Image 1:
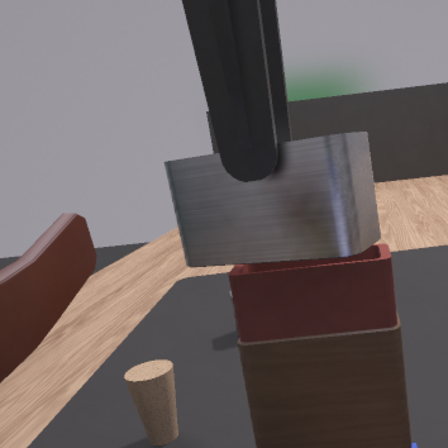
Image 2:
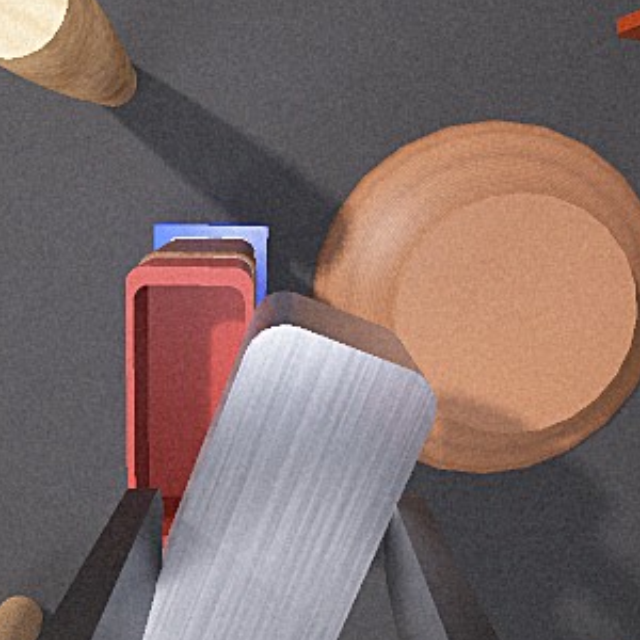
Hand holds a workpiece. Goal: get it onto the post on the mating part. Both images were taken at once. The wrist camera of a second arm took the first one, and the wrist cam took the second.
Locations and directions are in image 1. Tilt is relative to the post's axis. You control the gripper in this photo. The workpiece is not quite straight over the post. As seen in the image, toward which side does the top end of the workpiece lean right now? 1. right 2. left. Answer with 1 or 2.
2
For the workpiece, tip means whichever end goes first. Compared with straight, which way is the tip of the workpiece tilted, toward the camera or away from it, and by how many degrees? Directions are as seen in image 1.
Toward the camera, 2.3°
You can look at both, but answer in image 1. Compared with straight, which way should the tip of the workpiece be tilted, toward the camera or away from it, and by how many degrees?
Away from the camera, 2.3°
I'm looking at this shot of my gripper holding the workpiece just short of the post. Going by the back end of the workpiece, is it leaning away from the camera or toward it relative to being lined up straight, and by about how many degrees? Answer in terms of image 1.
Away from the camera, 2.3°
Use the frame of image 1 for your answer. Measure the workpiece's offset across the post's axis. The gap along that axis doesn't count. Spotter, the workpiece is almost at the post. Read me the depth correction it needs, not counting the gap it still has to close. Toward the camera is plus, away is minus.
-15 mm
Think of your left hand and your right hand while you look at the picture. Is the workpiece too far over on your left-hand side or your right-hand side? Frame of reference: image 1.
It's too far over on the left-hand side.
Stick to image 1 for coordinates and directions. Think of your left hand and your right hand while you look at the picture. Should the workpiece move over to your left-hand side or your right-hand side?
It should move over to the right-hand side.
